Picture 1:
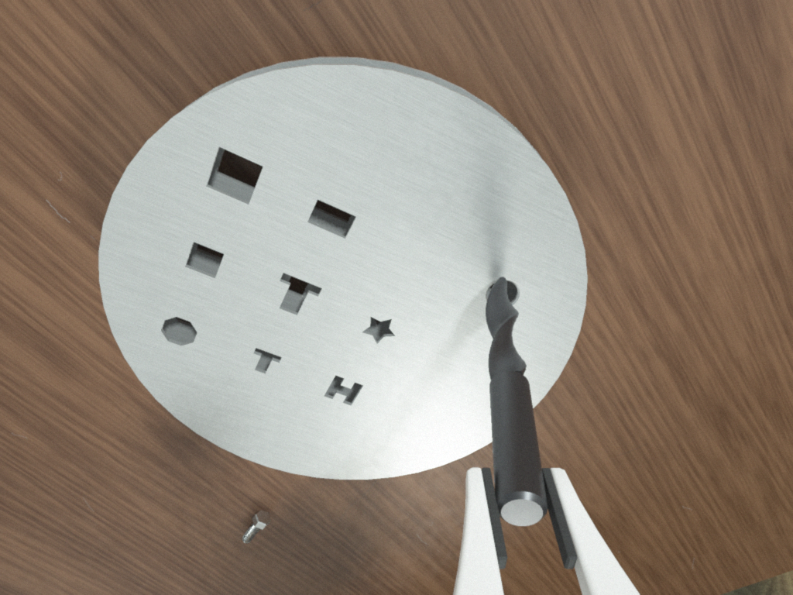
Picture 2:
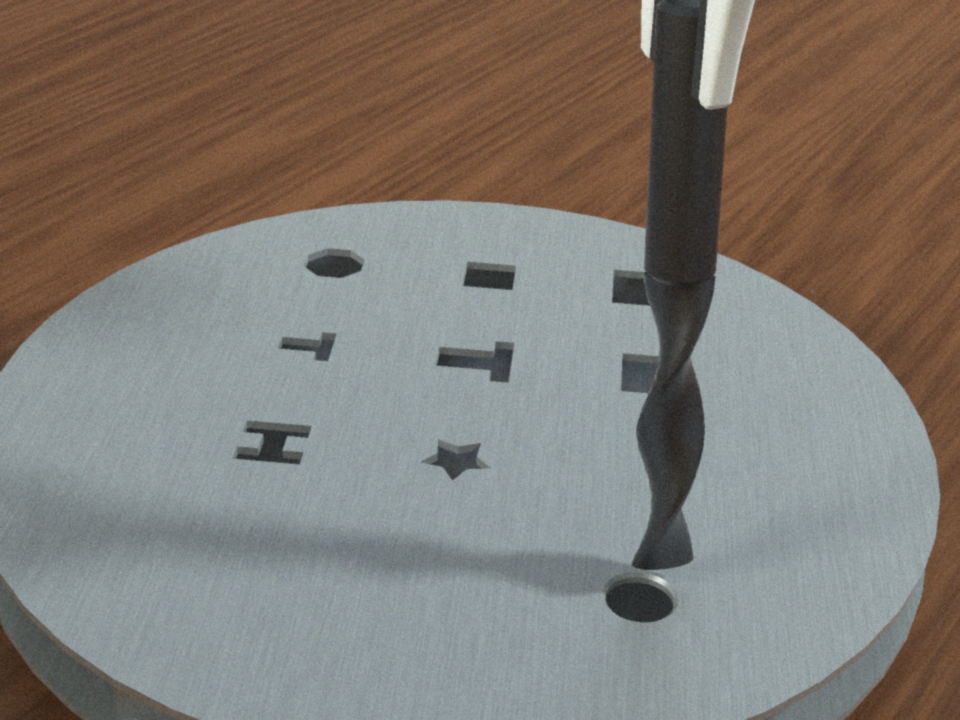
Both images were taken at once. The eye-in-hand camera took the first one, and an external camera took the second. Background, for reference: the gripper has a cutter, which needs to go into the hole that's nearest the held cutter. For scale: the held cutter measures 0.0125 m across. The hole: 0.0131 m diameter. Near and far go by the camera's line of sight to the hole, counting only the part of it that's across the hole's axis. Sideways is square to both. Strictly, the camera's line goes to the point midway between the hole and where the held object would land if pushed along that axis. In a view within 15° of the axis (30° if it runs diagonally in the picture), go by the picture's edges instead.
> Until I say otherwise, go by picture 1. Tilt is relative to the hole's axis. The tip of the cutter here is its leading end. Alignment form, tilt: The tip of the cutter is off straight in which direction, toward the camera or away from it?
The tip is off straight by 3° away from the camera.
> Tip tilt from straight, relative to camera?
3° away from the camera.
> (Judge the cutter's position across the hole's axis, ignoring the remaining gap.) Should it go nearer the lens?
No
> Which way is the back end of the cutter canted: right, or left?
It's canted left.
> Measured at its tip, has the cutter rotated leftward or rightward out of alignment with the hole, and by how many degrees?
Rightward, 6°
